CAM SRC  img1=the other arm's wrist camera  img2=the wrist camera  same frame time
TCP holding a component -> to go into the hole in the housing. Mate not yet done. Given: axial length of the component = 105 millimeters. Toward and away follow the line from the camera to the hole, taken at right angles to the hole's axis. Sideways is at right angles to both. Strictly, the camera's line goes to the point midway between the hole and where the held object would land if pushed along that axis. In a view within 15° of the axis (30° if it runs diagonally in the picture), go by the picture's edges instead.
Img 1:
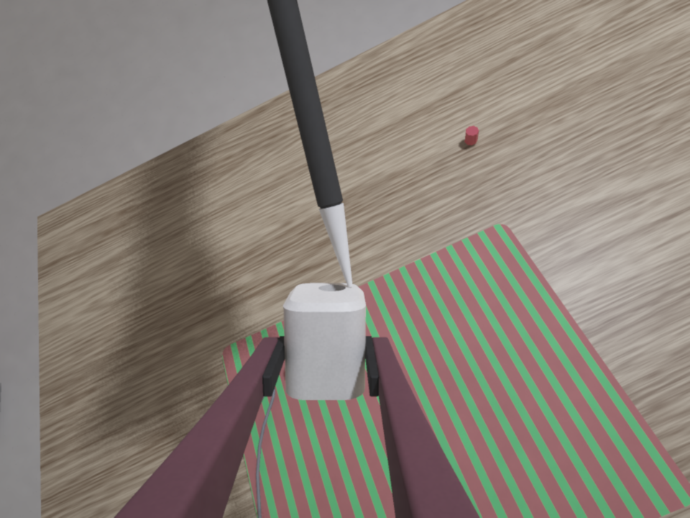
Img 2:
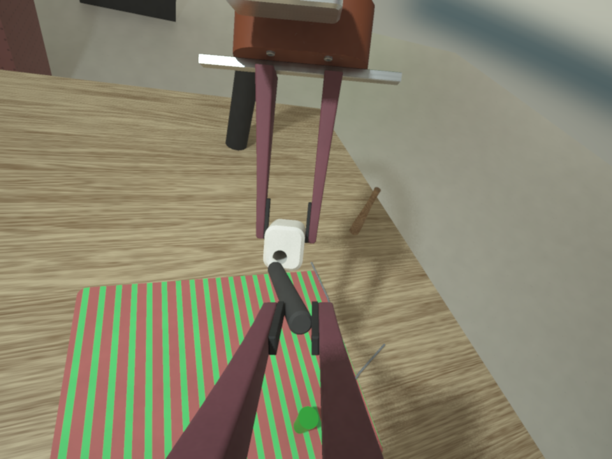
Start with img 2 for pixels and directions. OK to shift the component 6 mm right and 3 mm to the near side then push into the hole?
No. Swing the component's tail end 11° left and 8° to the far side, pivoting on its tip. Then make that move, and guide it straight in.
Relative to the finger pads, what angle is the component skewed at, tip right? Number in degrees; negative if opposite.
-13
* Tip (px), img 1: [350, 286]
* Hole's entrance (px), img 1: [332, 287]
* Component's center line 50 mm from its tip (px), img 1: [315, 141]
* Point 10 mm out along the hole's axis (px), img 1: [331, 259]
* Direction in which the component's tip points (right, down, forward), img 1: [0.23, 0.95, 0.23]
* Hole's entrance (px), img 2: [279, 257]
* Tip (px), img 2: [269, 257]
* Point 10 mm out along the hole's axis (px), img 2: [278, 261]
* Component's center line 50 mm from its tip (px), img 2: [280, 279]
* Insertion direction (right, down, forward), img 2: [0.02, -0.18, 0.98]
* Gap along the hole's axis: 0 mm
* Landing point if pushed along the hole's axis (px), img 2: [270, 257]
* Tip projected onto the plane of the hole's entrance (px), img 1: [350, 287]
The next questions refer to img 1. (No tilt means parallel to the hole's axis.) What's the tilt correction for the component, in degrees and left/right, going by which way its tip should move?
13° left
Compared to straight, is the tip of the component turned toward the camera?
No
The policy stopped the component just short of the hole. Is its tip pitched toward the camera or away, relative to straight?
Its tip is pitched away from the camera.
